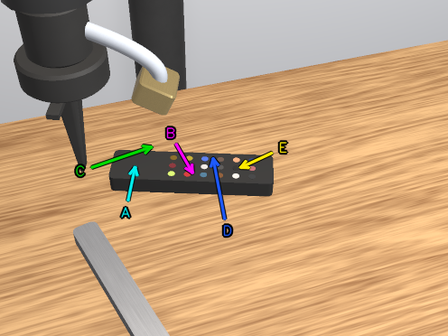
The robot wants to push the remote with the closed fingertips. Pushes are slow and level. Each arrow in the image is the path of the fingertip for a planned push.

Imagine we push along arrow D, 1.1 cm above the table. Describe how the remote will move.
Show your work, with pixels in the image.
The push goes from (224, 218) to (213, 158).
In the image, it goes mostly up.
The center of mass is at (192, 172).
The push's line passes right of the center of mass.
Pushing up, right of the center of mass, turns it counterclockwise.
Answer: It slides, and turns counterclockwise by about 30° (seen from above).
